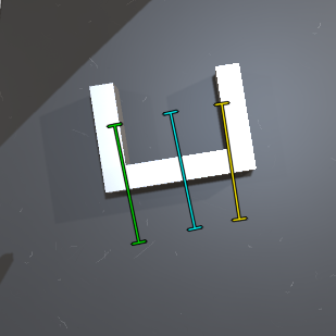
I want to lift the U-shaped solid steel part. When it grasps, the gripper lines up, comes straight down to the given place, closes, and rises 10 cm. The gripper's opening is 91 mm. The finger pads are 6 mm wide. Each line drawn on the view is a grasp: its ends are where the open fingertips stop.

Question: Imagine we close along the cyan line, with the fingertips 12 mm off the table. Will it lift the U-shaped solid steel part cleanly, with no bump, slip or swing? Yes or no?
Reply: Yes
